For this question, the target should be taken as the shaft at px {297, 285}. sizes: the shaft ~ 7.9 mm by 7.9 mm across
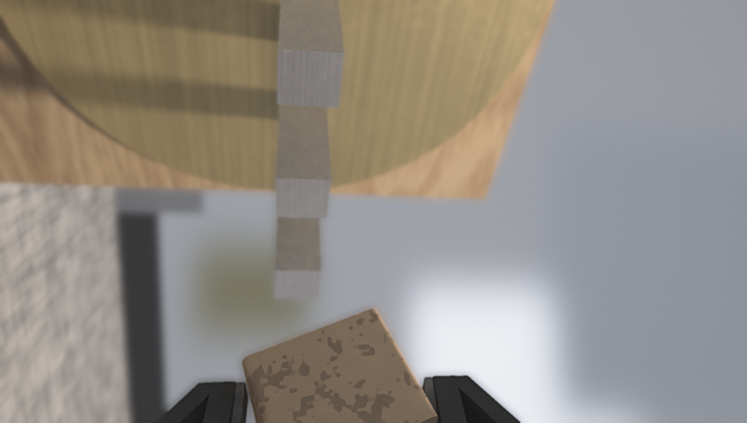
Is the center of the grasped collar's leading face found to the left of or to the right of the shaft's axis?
right
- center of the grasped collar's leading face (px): [312, 365]
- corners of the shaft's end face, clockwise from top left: [274, 270], [321, 270], [318, 299], [273, 299]
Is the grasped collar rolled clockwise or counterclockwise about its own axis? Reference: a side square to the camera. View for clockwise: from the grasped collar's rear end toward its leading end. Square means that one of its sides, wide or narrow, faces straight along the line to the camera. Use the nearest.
clockwise
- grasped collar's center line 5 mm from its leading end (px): [327, 397]
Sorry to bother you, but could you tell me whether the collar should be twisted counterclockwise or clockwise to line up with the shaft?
Clockwise
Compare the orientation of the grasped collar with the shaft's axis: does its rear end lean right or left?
right
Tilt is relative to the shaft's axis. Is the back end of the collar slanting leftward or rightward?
It slants rightward.
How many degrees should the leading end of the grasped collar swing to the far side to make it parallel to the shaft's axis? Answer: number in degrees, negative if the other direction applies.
2
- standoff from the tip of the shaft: 23 mm
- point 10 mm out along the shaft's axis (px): [297, 334]
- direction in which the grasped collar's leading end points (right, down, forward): [-0.44, -0.68, 0.59]
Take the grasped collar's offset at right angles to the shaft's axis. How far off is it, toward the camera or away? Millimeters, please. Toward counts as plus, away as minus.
+12 mm
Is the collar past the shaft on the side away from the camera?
No
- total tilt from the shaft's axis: 21 degrees
